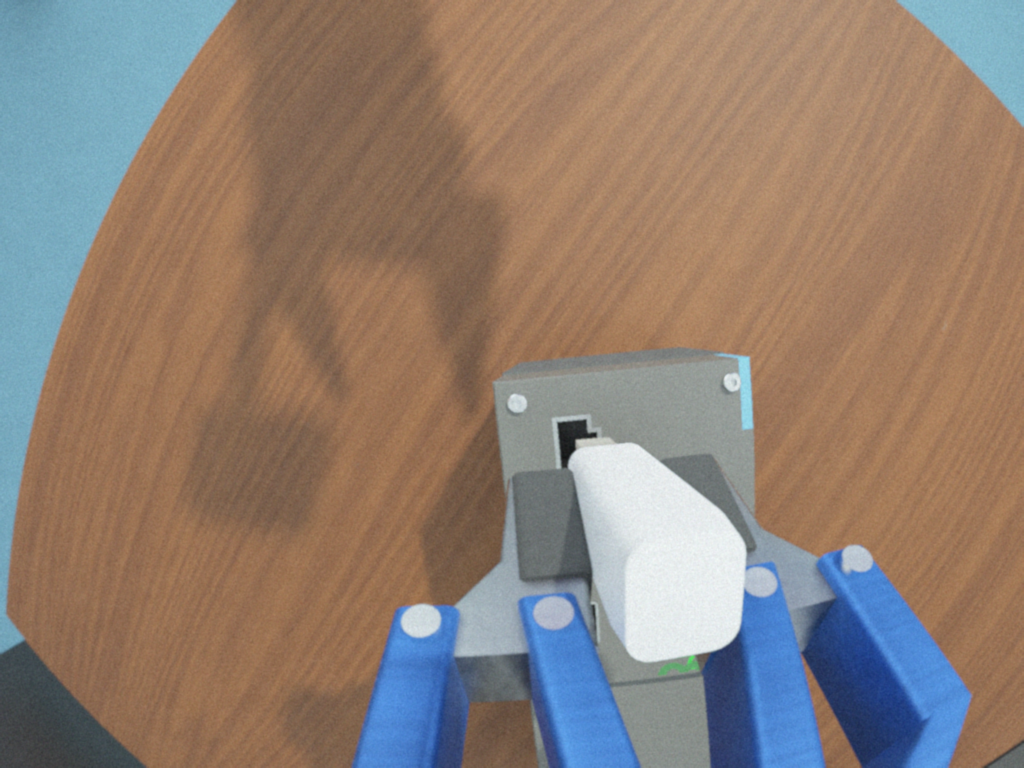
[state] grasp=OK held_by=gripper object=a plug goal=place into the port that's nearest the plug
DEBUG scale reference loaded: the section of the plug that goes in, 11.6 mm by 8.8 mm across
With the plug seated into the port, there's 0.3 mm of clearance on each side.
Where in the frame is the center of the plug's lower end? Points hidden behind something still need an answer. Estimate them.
[593, 467]

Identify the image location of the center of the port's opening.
[573, 445]

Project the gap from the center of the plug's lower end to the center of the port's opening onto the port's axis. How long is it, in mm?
Unclear from nearly end-on: about 19 to 33 mm. A look from the side would help.

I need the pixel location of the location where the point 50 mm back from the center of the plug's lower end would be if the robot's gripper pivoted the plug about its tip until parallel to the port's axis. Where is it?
[615, 579]

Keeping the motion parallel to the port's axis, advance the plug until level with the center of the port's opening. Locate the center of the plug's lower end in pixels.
[589, 444]

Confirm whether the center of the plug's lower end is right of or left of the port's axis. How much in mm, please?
right, 4 mm

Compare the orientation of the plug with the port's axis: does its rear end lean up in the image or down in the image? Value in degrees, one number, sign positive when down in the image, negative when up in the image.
-0.7

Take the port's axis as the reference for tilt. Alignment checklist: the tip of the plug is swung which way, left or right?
left

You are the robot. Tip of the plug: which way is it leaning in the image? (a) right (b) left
b
